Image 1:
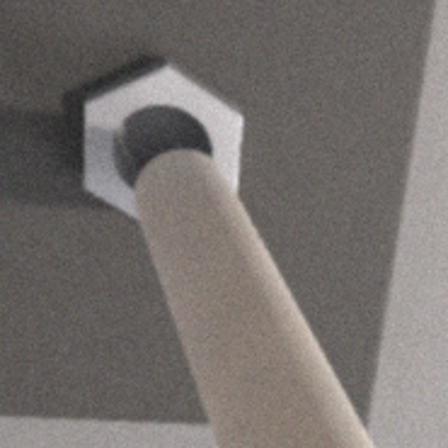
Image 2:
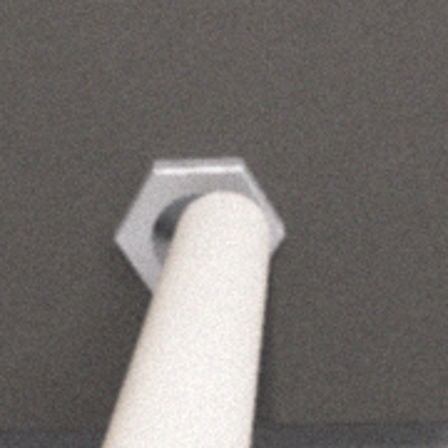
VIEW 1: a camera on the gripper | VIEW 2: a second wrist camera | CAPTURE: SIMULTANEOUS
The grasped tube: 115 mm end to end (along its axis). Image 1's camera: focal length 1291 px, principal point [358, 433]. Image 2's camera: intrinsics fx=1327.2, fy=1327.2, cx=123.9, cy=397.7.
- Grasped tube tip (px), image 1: [182, 196]
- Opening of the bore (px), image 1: [162, 153]
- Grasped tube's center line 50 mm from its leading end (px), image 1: [245, 338]
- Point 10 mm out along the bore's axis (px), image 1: [162, 179]
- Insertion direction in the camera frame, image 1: [-0.12, -0.56, 0.82]
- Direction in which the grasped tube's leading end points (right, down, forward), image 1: [-0.27, -0.49, 0.83]
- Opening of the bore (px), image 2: [199, 239]
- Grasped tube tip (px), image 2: [223, 238]
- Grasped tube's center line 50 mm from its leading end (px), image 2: [197, 354]
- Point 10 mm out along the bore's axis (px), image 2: [199, 265]
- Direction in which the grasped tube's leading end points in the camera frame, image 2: [0.13, -0.39, 0.91]
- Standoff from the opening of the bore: 7 mm
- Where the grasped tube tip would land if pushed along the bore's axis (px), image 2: [222, 220]
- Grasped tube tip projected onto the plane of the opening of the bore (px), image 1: [181, 177]
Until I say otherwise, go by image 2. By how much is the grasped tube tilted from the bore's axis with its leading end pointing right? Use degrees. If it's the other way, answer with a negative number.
4
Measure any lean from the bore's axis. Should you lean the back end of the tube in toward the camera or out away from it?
away
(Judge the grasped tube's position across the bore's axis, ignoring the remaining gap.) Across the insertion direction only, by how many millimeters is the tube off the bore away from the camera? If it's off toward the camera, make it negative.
-3 mm
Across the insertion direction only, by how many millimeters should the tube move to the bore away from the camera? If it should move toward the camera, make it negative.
+3 mm
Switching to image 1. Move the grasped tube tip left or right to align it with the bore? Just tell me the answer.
Left
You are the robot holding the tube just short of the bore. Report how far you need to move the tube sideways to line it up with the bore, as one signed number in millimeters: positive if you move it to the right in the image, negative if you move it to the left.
-3 mm
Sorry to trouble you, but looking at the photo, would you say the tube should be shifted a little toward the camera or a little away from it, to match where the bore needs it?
toward
